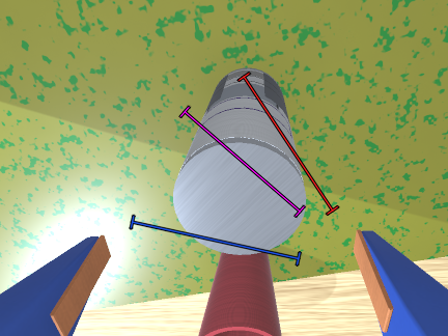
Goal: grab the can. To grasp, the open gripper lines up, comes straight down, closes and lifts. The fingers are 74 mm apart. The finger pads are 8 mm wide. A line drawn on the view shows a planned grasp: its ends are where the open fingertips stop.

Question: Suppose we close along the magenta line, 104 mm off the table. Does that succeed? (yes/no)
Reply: yes
